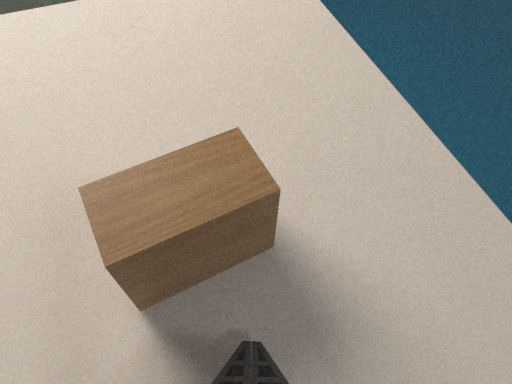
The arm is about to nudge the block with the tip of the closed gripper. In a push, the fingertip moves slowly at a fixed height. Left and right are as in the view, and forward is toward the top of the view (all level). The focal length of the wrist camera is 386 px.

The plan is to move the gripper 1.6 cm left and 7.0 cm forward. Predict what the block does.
It slides, and turns counterclockwise by about 35° (seen from above).

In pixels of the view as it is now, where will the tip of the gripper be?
(221, 209)

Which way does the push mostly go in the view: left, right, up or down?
up

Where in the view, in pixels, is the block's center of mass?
(188, 221)

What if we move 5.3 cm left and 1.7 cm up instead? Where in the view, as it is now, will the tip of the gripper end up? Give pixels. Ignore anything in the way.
(111, 342)

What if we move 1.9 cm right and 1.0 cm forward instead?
(296, 328)

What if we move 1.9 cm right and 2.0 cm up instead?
(301, 341)

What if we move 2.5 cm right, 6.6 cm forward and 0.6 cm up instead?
(301, 210)
